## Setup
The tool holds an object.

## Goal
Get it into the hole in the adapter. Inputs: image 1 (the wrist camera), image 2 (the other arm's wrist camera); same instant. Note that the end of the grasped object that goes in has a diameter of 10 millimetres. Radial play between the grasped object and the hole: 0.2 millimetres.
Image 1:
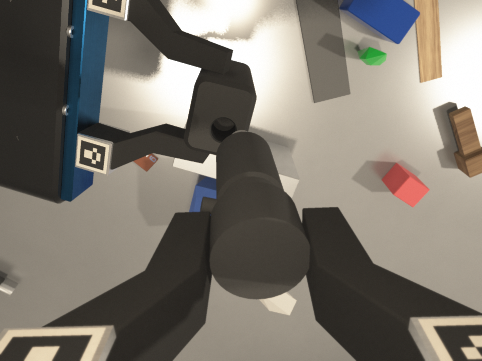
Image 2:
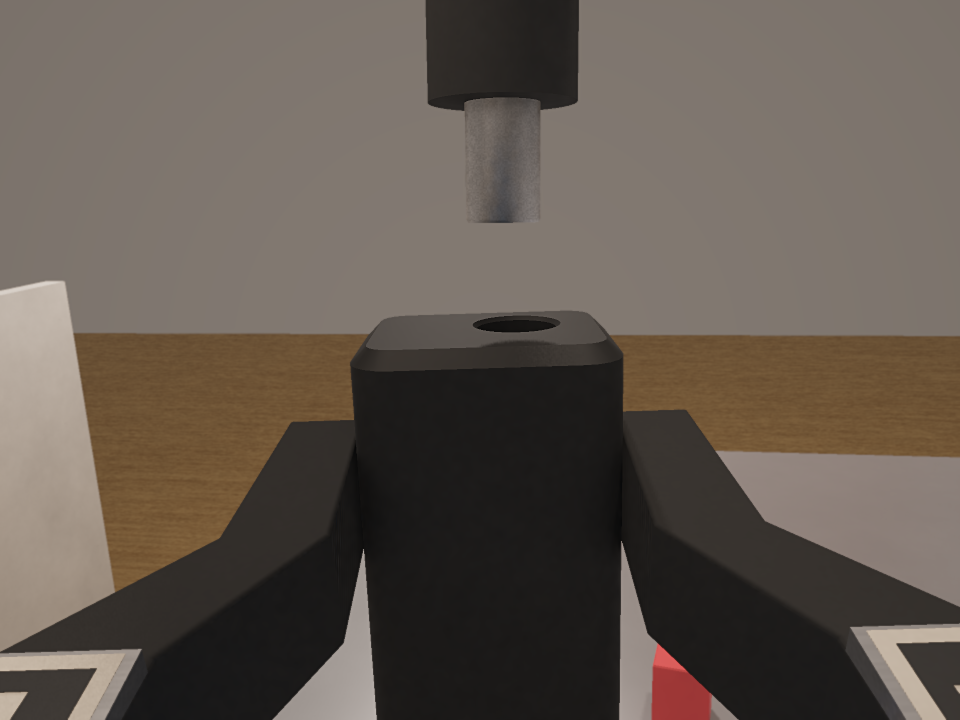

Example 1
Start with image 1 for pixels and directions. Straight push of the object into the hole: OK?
No. Swing the object's tail end 3° left, pivoting on its tip. Move the object 7.3 mm left. Then guide it straight in.

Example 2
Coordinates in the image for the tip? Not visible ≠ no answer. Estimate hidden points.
[241, 141]

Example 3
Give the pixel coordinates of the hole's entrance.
[223, 130]

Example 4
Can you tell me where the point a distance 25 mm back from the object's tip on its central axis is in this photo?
[245, 169]

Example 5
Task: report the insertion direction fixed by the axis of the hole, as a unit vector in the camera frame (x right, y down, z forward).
[-0.02, -0.43, 0.90]

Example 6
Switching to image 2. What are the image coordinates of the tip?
[503, 222]

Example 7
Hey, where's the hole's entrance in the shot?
[516, 323]

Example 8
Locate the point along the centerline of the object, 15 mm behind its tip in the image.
[502, 106]

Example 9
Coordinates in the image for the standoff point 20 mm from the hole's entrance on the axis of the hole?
[512, 165]

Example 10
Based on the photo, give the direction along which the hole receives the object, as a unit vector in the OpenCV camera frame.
[0.03, 0.97, 0.24]

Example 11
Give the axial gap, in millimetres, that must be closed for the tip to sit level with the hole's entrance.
12.6 mm

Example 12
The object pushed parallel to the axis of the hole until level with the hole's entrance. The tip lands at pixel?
[505, 314]

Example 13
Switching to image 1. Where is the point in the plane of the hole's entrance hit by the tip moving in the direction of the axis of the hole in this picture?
[240, 131]
